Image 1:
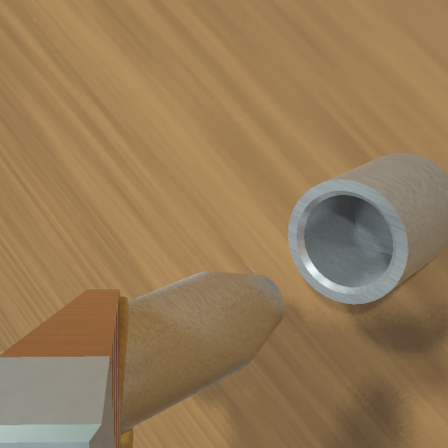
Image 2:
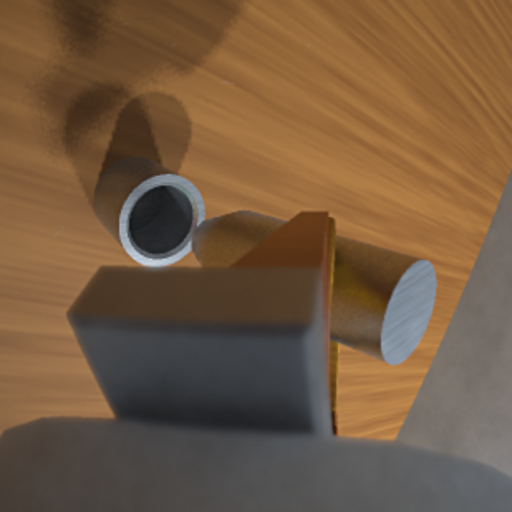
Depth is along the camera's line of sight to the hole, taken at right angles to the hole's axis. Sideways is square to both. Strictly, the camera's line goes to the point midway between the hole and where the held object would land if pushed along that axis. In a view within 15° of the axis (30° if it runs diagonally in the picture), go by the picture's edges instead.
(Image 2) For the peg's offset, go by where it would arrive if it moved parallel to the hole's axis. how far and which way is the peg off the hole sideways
1.3 mm right
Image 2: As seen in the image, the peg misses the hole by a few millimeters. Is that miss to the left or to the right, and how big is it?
To the right, 1.3 mm
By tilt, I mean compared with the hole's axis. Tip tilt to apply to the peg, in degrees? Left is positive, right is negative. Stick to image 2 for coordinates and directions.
-9°
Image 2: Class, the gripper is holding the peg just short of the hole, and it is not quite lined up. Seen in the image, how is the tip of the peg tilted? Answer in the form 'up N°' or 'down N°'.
down 3°
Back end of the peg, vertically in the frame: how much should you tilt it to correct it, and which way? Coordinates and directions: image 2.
3°, down
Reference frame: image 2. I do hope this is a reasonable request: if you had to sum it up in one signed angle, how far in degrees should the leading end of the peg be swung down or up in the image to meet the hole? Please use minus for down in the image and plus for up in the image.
+3°
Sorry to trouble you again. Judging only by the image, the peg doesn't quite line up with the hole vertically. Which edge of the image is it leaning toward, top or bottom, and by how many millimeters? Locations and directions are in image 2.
Top, 4.2 mm
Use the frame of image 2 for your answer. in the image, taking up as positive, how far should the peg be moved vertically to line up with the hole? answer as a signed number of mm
-4.2 mm
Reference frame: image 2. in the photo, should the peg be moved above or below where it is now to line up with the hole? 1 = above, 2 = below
2
